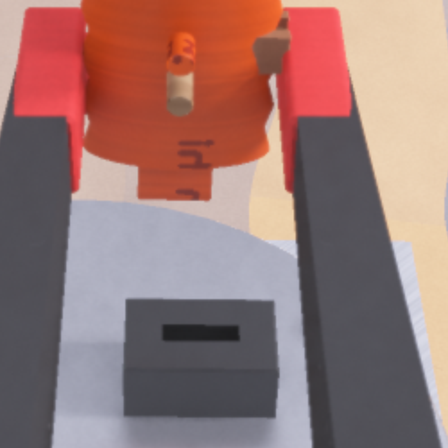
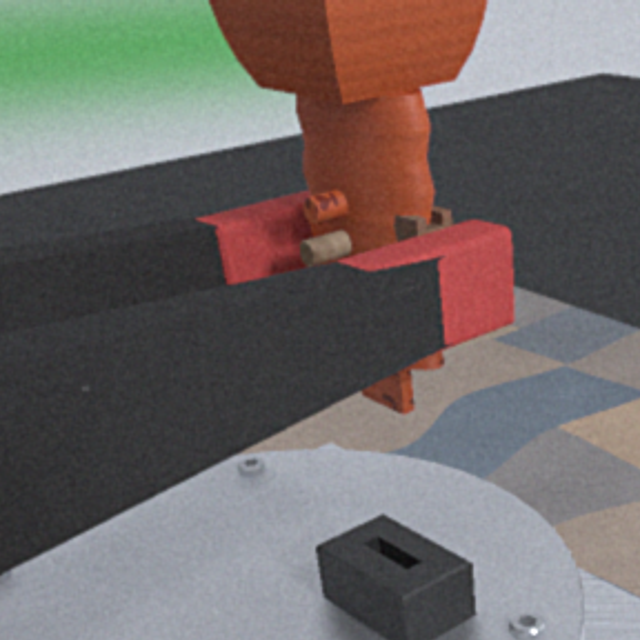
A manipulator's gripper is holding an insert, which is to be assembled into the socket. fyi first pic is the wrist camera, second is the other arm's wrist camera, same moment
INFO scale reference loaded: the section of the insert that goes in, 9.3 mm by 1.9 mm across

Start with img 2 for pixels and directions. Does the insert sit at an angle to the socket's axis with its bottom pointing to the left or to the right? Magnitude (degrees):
0.6° left
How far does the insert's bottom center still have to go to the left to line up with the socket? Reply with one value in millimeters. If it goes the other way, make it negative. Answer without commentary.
1.7
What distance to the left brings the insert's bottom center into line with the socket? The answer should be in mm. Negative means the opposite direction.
1.7
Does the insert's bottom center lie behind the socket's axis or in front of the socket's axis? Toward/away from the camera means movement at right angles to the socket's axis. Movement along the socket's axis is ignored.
Behind
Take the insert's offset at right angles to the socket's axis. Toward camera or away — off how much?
5.9 mm away from the camera.
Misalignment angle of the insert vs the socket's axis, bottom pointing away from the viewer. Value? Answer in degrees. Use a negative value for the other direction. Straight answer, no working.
0.8
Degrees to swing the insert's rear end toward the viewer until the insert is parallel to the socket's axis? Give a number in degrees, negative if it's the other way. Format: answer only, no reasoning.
-0.8
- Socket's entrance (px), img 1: [200, 332]
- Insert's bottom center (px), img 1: [174, 195]
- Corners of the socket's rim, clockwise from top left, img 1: [162, 324], [239, 325], [239, 341], [161, 340]
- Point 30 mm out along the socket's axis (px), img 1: [206, 164]
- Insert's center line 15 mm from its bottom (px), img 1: [177, 104]
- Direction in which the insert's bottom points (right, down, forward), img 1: [-0.03, 0.79, 0.62]
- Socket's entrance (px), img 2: [392, 552]
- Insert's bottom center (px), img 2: [387, 403]
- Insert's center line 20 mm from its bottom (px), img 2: [373, 257]
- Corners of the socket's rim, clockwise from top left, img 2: [362, 543], [377, 535], [423, 561], [407, 570]
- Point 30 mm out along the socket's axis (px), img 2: [369, 353]
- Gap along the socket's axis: 20.3 mm
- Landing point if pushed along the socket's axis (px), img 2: [401, 530]
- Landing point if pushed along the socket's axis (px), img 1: [172, 305]
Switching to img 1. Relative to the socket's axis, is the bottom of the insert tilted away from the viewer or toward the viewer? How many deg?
0.0°
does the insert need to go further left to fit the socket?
no
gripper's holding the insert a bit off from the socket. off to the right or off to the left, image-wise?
to the left
